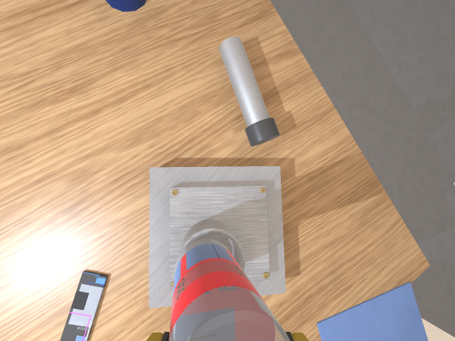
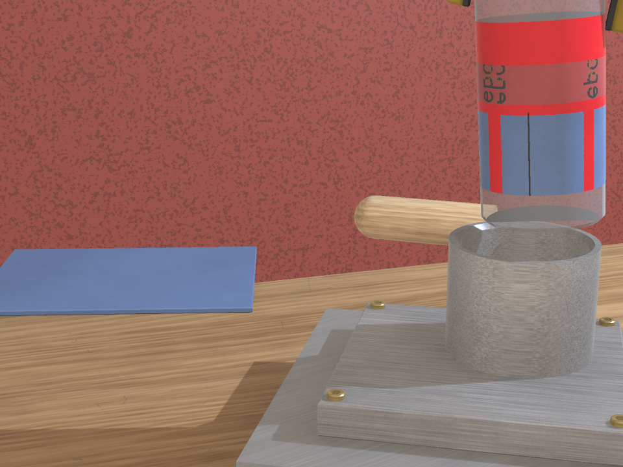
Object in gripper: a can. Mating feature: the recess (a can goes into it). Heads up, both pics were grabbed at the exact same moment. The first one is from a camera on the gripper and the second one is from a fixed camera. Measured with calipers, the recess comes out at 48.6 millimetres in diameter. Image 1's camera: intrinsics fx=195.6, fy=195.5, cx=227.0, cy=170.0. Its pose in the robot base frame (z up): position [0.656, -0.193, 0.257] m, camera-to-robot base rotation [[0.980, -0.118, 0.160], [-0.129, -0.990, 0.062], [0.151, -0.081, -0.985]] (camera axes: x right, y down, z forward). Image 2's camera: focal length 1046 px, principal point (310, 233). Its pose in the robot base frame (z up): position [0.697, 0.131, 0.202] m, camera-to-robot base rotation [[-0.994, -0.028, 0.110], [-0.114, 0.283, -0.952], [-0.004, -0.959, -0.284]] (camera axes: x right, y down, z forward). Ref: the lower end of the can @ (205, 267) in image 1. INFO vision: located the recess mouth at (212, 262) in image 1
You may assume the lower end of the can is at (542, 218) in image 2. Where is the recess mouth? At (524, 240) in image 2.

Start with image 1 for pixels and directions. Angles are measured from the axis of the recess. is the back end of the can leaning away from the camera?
yes
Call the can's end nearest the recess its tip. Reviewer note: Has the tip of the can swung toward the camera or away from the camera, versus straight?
The tip has swung 2° toward the camera.
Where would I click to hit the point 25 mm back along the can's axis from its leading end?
(209, 283)
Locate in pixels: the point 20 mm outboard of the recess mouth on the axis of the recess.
(214, 273)
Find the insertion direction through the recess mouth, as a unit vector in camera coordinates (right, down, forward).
[-0.15, 0.08, 0.99]
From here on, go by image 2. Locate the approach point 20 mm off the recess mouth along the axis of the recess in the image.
(527, 189)
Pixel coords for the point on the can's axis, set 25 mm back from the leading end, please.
(541, 153)
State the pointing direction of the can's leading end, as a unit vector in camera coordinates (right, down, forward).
[0.07, 0.97, 0.25]
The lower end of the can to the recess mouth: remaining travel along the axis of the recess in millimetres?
9.1 mm
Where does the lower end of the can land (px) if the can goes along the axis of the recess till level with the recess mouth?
(541, 241)
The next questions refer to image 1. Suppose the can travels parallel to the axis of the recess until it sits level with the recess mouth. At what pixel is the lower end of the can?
(204, 263)
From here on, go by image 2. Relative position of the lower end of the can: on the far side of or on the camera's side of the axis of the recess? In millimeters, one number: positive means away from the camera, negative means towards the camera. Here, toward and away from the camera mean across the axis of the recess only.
-0.1
